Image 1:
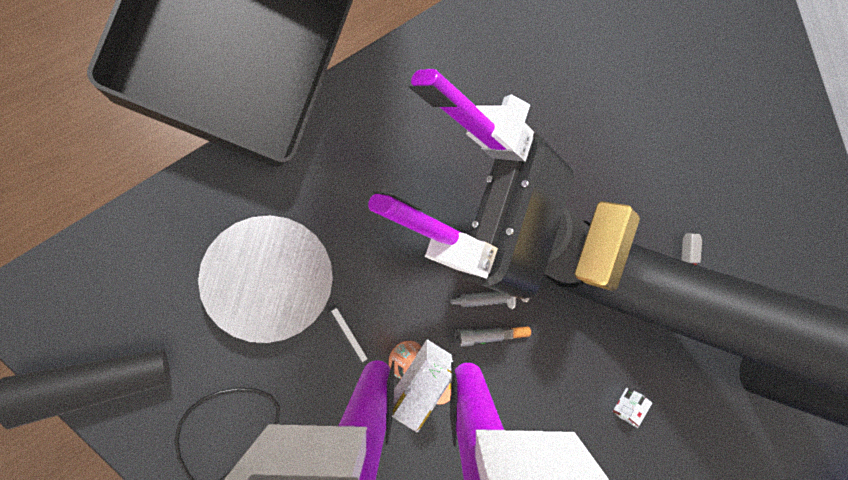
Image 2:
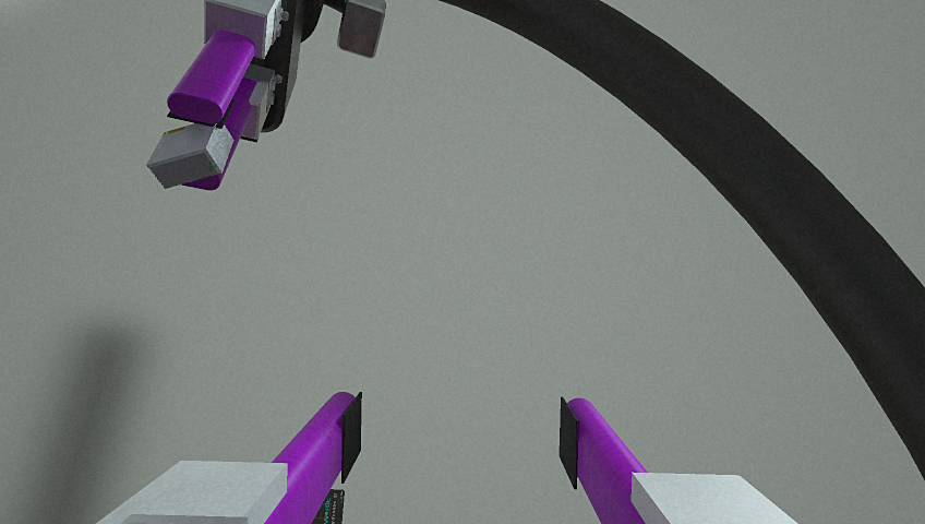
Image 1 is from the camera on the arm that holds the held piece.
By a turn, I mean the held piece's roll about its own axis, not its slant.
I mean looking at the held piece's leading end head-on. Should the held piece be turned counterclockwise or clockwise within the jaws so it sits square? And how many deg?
clockwise, 31°
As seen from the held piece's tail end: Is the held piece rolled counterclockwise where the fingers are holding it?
no
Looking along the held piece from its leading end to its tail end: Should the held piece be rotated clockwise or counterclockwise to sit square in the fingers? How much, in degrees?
clockwise, 31°
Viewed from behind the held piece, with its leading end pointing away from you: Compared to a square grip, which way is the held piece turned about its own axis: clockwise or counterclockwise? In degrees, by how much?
clockwise, 31°
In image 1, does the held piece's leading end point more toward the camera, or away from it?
away
